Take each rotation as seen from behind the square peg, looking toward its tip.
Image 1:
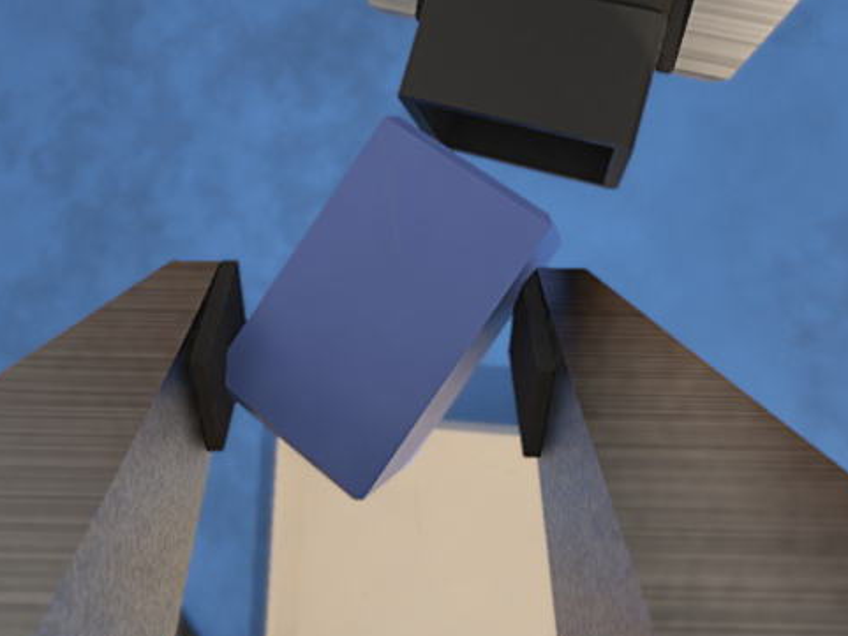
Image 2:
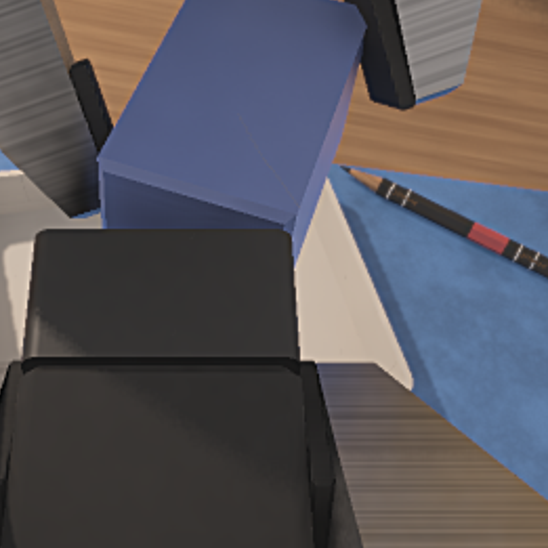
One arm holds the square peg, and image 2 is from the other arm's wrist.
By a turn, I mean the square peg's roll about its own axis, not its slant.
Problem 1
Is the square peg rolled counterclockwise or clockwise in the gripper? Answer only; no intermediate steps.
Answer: Counterclockwise
